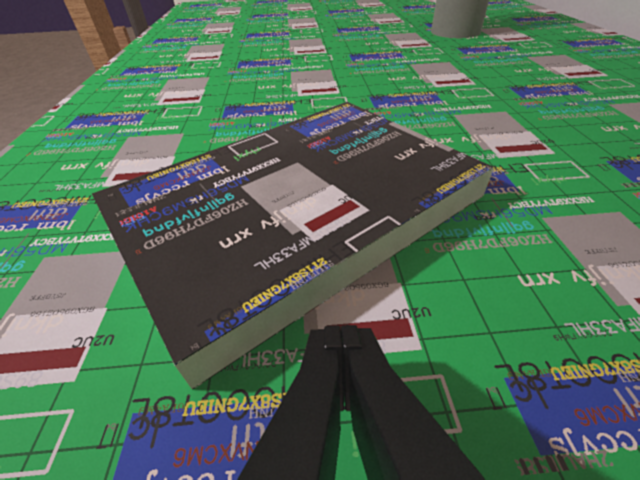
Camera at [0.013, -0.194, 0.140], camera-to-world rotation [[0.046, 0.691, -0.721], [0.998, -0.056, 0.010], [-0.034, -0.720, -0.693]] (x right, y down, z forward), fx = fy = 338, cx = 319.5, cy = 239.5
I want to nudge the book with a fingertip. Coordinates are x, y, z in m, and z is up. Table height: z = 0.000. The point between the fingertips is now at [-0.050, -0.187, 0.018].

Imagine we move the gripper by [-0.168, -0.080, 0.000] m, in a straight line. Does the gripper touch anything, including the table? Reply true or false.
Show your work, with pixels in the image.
Path of the gripper's tip: [341, 354] to [213, 148]
Height above the table: 0.018 m to 0.018 m
After 0.025 m, a finger hits the book at [284, 295].
Answer: true
